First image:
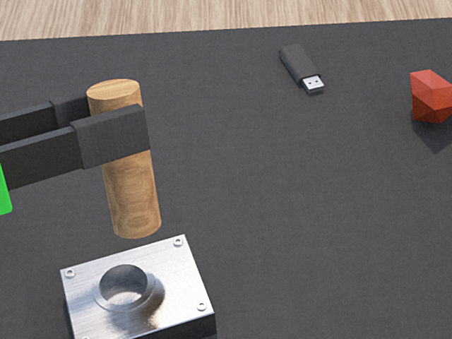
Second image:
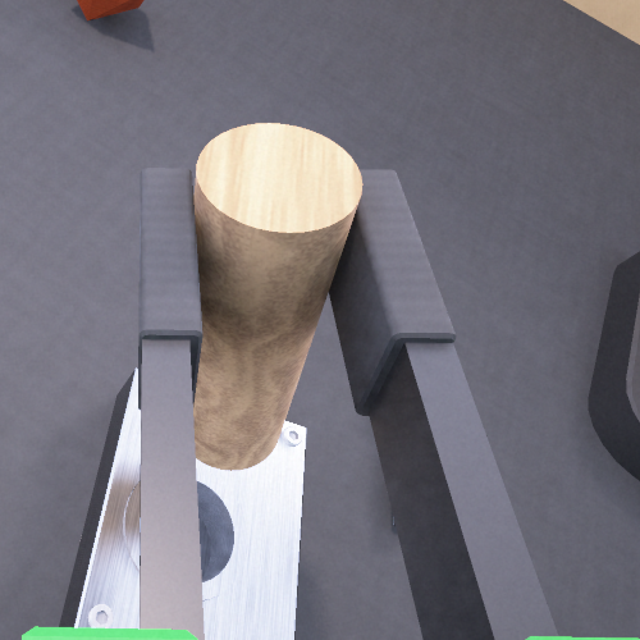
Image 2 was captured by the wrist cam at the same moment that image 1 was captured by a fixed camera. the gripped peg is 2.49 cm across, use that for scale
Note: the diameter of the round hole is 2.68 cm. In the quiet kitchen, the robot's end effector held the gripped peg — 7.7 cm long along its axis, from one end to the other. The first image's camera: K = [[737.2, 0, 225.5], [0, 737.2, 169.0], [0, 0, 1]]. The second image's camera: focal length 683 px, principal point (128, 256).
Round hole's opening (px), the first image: (123, 283)
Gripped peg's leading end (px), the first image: (137, 225)
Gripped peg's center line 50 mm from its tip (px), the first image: (122, 139)
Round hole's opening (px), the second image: (187, 528)
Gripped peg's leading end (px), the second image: (227, 420)
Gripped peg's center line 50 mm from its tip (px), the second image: (255, 285)
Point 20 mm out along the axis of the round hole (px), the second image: (216, 508)
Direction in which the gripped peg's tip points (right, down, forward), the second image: [0.01, 0.67, 0.74]
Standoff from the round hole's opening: 36.7 mm
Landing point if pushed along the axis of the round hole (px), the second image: (174, 468)
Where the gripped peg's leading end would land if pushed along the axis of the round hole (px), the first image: (146, 267)
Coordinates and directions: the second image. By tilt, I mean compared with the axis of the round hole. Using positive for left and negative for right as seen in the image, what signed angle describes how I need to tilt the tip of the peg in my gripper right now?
17°
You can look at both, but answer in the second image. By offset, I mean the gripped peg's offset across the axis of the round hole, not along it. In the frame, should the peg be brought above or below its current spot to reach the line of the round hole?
Below
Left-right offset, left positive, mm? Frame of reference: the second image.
3.1 mm
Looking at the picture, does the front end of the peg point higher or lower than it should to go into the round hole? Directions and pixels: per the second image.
lower
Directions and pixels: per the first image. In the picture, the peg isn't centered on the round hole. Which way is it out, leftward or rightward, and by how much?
Rightward, 14.2 mm
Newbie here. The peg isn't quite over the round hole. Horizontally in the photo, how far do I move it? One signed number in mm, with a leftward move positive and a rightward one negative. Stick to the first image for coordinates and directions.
+14.2 mm
